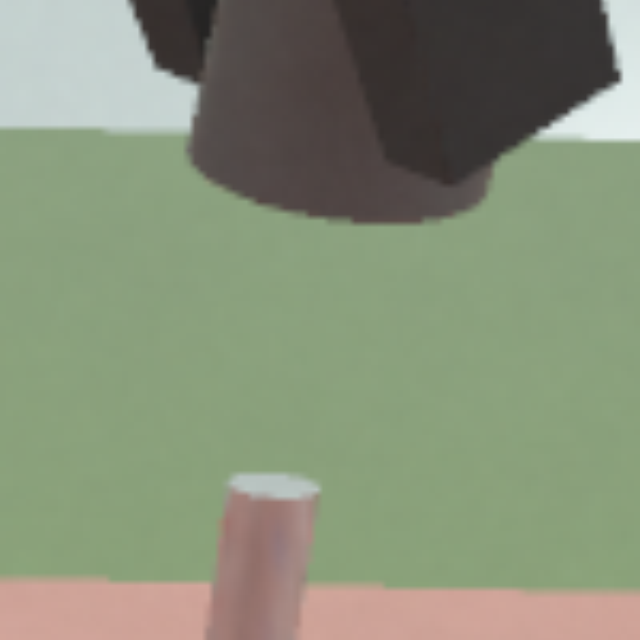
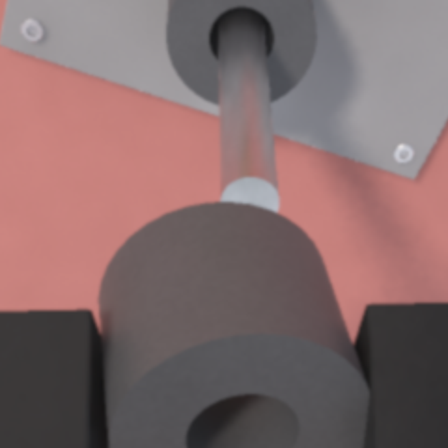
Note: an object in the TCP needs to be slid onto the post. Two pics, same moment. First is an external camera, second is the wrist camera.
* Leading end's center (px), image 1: (335, 171)
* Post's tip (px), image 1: (273, 485)
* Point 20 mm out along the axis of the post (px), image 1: (308, 252)
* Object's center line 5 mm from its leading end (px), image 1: (348, 113)
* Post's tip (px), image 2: (249, 202)
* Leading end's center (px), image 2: (214, 298)
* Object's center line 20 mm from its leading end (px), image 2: (241, 430)
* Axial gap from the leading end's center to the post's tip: 26 mm
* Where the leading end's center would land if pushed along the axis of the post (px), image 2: (213, 172)
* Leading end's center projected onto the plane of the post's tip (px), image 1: (291, 467)
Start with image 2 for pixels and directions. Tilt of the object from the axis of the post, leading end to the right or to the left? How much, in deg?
Left, 7°
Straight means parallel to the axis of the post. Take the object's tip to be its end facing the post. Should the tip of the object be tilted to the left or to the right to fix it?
The tip should be tilted to the right.
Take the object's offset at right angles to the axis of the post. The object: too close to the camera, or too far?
Too close
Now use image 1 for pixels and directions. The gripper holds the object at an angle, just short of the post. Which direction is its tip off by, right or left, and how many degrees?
Left, 4 degrees
